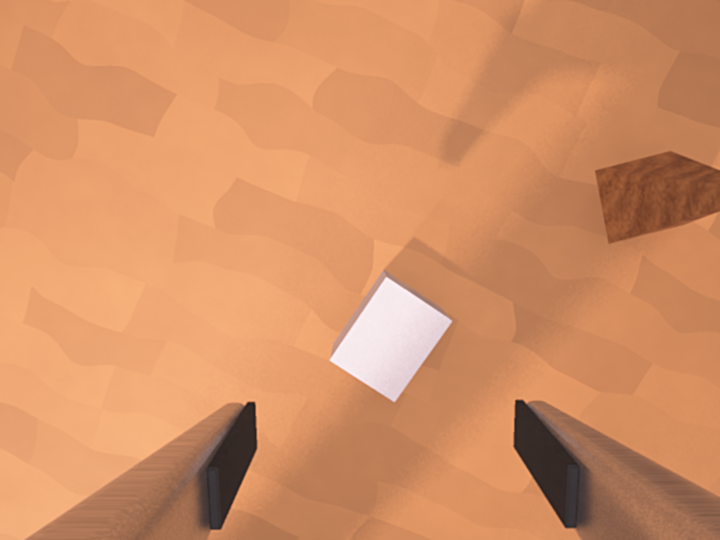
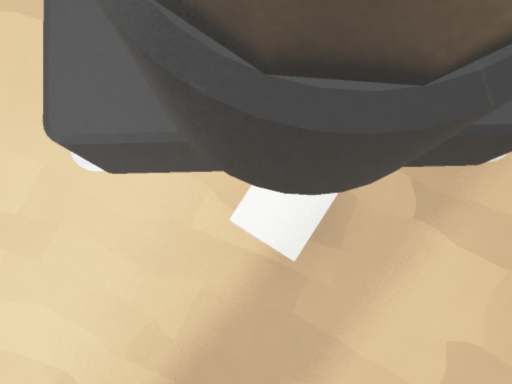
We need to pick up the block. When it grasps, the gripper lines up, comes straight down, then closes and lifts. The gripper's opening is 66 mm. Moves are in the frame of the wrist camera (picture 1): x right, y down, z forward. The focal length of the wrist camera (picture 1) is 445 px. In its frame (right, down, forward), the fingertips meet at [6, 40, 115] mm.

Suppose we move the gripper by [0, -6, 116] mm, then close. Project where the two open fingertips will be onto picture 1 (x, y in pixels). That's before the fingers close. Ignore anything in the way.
[309, 335] and [436, 334]

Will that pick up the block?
No.

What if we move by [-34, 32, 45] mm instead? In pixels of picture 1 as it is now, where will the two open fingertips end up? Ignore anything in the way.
[191, 470] and [375, 469]

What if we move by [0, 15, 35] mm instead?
[280, 432] and [477, 431]

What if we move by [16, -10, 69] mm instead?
[335, 343] and [495, 342]

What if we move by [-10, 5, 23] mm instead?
[243, 413] and [456, 412]

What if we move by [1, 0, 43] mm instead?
[288, 381] and [474, 380]

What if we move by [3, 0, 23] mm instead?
[282, 399] and [496, 397]
